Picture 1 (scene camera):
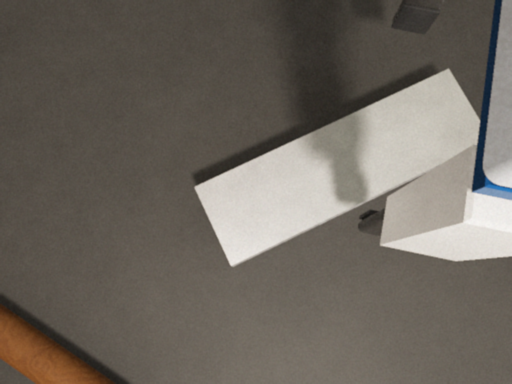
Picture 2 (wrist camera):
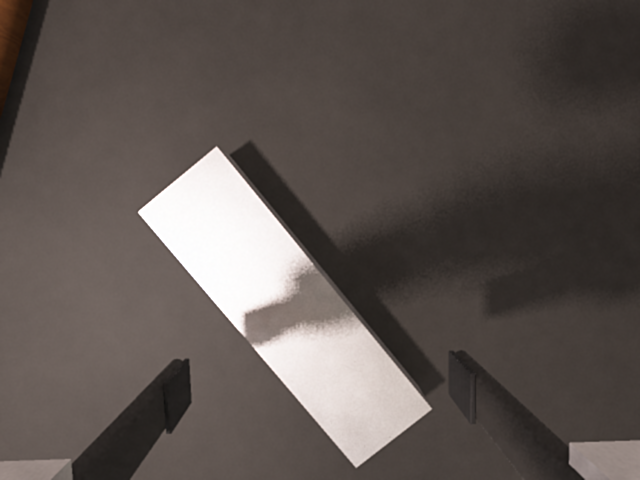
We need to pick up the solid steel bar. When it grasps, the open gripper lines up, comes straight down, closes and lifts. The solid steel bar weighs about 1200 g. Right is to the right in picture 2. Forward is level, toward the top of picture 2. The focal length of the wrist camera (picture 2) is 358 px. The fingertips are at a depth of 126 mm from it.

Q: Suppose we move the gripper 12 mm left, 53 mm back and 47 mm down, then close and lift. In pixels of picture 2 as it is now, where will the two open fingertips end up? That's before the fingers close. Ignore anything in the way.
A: (202, 439) and (386, 434)

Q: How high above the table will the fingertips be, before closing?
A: 10 mm

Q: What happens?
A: A finger hits the solid steel bar on the way in.
